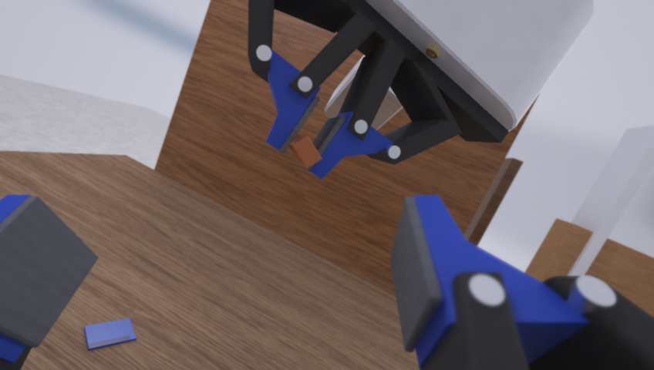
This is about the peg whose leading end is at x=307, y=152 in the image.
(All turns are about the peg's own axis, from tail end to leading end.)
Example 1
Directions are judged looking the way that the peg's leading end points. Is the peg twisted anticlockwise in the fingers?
yes
